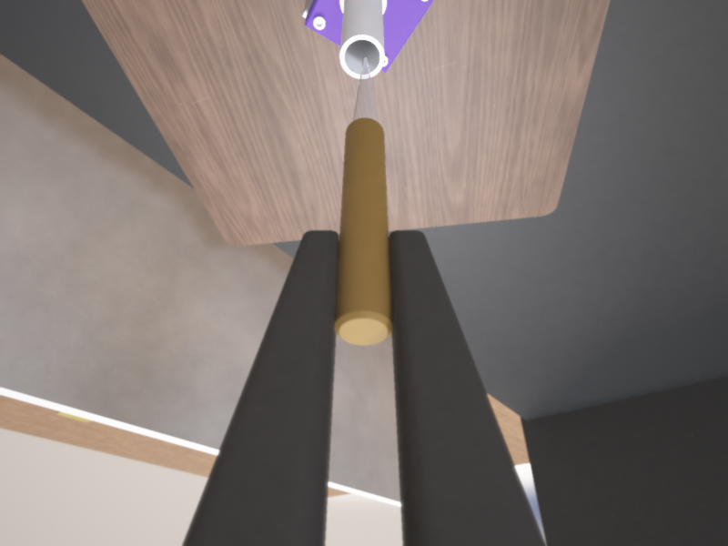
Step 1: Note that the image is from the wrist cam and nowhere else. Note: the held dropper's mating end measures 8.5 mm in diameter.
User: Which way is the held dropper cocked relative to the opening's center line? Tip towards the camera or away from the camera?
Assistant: Away

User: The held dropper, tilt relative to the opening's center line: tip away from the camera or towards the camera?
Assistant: Away

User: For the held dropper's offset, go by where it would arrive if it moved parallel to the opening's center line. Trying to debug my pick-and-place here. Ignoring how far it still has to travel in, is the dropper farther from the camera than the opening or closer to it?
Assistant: Closer

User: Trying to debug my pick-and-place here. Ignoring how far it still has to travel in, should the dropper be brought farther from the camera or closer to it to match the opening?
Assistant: Farther

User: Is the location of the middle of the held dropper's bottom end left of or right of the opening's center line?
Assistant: Right

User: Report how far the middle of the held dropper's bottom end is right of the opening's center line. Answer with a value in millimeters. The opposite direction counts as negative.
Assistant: +1

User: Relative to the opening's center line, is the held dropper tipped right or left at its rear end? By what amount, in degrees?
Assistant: 0 degrees

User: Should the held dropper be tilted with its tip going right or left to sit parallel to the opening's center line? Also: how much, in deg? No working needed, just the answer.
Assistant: 0 degrees
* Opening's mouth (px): (362, 57)
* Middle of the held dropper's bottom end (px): (365, 59)
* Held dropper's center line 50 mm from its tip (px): (364, 134)
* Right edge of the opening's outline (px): (380, 58)
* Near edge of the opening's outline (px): (362, 39)
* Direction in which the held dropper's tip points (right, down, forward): [0.00, -0.76, 0.65]

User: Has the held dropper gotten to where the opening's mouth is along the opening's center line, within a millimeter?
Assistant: No
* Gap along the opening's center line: 9 mm
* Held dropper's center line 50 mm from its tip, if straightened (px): (364, 143)
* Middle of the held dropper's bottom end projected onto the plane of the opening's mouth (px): (365, 47)
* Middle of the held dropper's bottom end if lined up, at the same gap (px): (362, 69)
